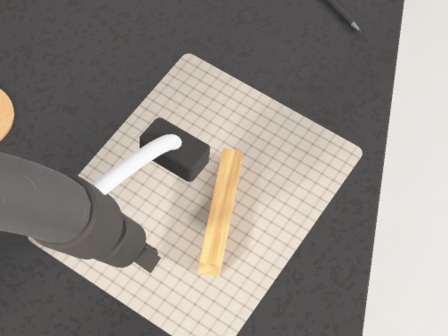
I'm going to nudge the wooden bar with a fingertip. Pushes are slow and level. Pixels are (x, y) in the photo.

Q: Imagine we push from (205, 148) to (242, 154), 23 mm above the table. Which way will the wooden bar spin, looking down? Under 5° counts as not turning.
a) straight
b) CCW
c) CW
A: c
